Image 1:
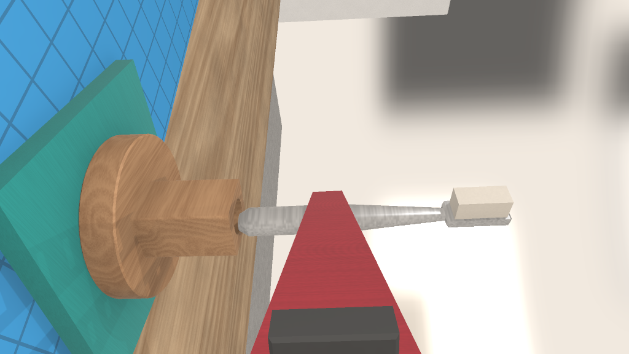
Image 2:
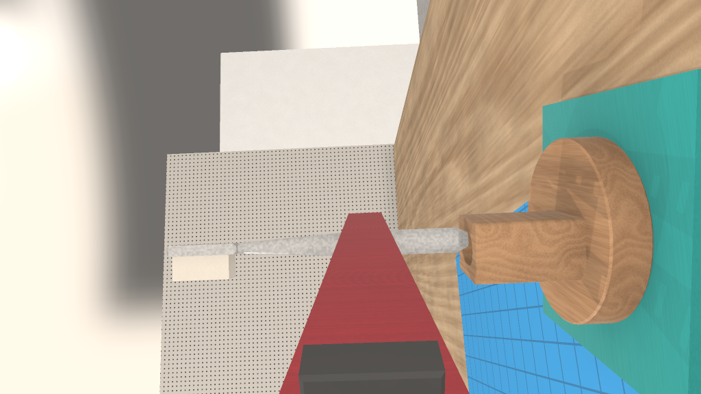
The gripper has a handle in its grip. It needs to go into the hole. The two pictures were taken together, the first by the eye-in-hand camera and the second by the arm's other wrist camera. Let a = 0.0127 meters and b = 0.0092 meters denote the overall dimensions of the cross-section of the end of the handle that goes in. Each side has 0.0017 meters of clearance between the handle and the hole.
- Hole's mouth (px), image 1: [238, 216]
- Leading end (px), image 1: [239, 222]
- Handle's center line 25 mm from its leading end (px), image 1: [299, 219]
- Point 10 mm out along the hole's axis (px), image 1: [261, 215]
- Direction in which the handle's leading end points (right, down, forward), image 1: [-1.00, 0.04, 0.03]
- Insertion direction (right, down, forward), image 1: [-1.00, 0.03, 0.05]
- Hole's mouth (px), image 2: [467, 247]
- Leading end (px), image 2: [466, 239]
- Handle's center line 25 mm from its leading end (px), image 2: [399, 242]
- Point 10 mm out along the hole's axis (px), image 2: [440, 248]
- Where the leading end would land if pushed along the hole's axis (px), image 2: [466, 239]
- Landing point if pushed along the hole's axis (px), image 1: [239, 222]
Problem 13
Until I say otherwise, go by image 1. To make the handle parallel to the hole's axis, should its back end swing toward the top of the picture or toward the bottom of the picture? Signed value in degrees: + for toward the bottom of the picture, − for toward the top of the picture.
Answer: 1
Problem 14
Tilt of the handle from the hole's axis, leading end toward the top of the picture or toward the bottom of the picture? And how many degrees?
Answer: 1° down
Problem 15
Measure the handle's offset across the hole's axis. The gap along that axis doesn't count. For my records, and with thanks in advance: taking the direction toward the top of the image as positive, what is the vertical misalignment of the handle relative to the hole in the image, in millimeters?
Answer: -2.5 mm
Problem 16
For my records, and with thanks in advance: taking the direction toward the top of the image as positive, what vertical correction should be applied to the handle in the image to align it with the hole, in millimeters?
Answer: +2.5 mm
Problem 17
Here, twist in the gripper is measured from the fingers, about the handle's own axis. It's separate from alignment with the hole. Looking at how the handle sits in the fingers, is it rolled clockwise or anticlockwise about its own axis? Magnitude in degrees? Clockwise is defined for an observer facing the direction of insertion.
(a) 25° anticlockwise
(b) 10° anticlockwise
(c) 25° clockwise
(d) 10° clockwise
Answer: a
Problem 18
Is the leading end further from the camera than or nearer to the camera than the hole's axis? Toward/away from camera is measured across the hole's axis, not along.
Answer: Further
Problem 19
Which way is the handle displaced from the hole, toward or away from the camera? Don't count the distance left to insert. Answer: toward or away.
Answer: away
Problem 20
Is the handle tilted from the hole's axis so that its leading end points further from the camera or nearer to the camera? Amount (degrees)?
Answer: 1° nearer
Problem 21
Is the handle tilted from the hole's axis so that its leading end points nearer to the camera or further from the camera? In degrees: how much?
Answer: 1° nearer
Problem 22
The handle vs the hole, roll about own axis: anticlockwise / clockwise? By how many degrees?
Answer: 9° anticlockwise
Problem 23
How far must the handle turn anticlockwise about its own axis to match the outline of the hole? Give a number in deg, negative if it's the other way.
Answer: -9
